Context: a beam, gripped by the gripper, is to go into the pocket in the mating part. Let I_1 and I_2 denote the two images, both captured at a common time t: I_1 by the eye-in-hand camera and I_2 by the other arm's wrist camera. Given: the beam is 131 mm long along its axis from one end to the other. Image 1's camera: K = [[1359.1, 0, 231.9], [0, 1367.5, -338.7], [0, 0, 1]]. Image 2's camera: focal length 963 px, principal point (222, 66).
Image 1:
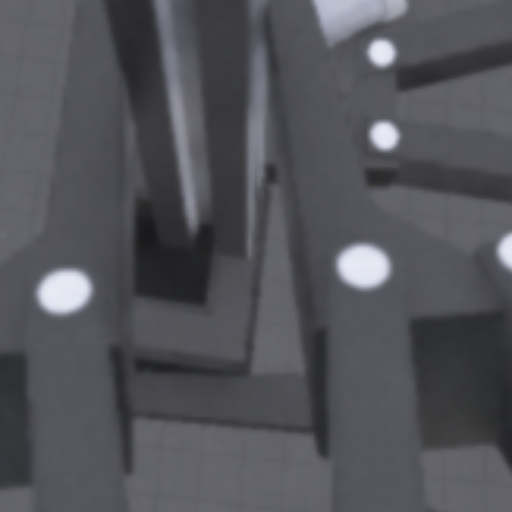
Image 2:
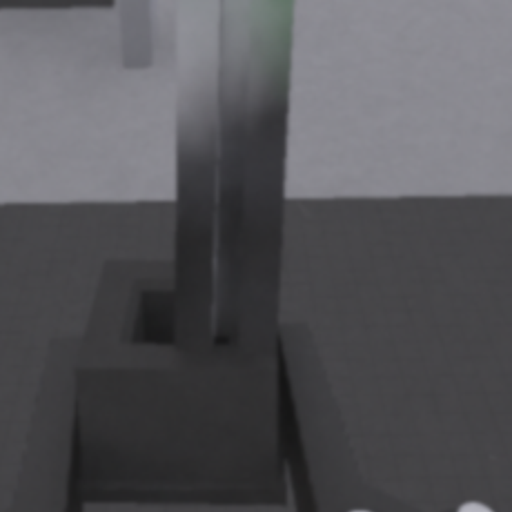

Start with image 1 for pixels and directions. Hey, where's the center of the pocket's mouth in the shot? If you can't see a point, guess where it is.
(167, 249)
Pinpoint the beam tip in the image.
(212, 204)
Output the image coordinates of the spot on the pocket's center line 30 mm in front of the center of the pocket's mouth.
(159, 213)
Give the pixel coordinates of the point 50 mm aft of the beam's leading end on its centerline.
(204, 116)
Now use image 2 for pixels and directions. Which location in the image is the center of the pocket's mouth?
(183, 309)
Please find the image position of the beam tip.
(228, 323)
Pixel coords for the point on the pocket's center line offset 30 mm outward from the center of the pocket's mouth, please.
(176, 139)
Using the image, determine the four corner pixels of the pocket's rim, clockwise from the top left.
(141, 282), (232, 283), (229, 339), (129, 338)
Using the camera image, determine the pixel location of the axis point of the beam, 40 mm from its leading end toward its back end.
(236, 79)
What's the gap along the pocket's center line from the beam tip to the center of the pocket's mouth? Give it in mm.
2.0 mm
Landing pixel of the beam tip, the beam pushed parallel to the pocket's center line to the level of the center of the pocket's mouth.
(228, 334)
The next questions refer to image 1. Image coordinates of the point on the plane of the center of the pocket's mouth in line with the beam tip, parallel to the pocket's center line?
(212, 207)
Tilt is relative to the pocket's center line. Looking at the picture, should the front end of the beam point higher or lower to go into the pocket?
higher
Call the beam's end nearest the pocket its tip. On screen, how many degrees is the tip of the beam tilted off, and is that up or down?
2.4°, down
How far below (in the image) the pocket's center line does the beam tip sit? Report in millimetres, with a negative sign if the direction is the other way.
-6.6
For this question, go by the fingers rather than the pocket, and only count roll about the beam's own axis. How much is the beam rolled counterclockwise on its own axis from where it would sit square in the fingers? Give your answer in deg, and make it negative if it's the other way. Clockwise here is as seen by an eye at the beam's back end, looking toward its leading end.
-14.4
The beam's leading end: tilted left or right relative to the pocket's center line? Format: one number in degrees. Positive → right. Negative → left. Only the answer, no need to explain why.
0.6
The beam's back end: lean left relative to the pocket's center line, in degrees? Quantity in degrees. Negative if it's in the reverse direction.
0.6
